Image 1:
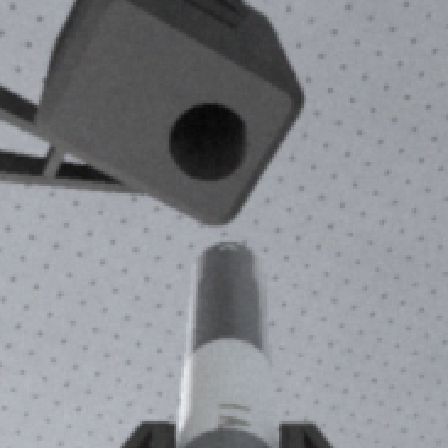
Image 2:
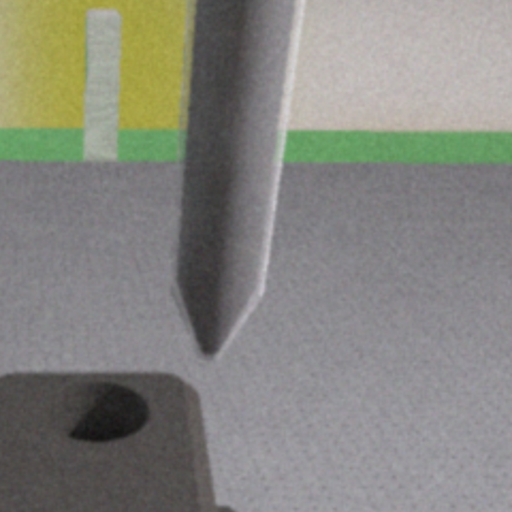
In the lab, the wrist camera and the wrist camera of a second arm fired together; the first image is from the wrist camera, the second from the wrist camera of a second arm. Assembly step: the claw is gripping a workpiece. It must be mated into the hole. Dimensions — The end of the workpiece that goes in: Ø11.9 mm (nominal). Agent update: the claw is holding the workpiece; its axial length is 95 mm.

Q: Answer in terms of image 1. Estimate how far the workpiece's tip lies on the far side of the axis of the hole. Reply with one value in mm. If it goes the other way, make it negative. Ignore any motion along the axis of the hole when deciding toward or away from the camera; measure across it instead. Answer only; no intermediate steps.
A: 19.4
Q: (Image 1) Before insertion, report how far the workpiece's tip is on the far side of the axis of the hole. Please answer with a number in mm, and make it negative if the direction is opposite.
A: 19.4
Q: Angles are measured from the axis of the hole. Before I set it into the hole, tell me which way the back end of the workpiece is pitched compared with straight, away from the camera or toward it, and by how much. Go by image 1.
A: Toward the camera by 3°
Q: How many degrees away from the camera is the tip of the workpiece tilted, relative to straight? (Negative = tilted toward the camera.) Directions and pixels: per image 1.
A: 3°
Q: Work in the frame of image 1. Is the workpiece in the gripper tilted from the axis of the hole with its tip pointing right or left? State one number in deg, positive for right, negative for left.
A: 4
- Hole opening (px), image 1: [209, 142]
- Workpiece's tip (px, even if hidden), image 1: [228, 252]
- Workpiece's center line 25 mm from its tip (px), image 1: [228, 312]
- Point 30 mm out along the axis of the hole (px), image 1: [221, 210]
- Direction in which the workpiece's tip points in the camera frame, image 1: [0.00, -0.46, 0.89]
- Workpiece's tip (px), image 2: [208, 354]
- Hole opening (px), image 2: [97, 410]
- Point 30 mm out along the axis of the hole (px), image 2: [98, 176]
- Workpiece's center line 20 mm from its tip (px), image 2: [222, 219]
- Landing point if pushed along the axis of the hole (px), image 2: [208, 358]
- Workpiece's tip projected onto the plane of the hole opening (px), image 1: [228, 251]
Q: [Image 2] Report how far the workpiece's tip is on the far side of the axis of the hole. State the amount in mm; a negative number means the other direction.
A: 13.5
